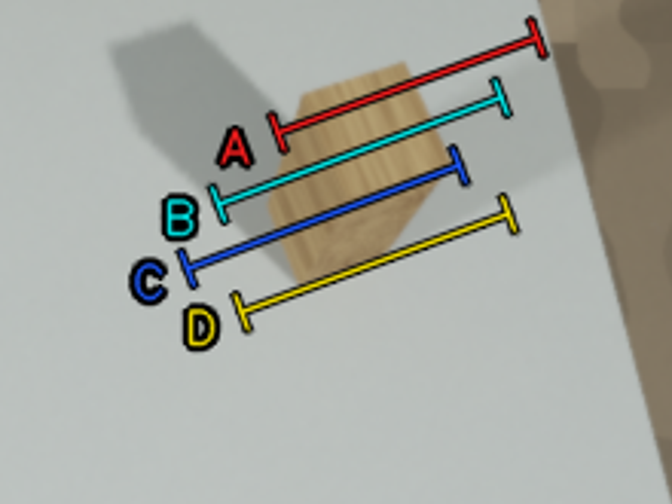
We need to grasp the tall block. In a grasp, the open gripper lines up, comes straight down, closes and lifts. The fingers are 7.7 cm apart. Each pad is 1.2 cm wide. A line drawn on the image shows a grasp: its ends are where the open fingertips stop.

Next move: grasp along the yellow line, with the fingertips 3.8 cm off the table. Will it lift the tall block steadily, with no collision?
No
